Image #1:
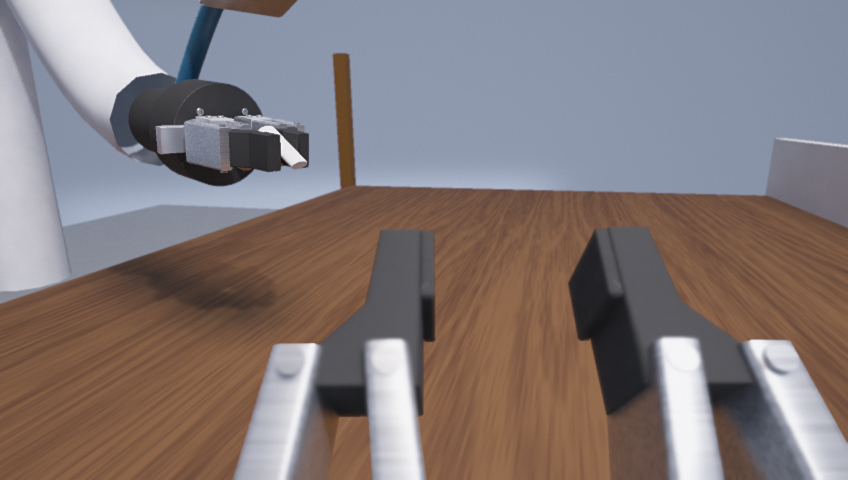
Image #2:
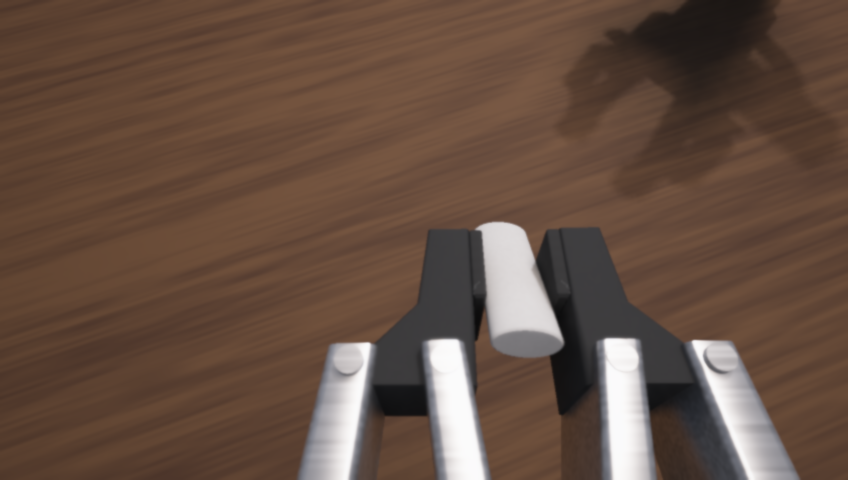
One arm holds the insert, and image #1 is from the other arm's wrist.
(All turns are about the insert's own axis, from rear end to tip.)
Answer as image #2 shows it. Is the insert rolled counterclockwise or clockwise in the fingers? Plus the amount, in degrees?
clockwise, 5.2 degrees
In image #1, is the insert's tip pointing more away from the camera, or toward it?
toward
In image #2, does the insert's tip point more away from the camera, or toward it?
away
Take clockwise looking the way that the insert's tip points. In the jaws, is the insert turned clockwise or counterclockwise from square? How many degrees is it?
clockwise, 5.2 degrees
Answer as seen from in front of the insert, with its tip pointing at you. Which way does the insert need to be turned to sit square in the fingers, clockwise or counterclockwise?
clockwise
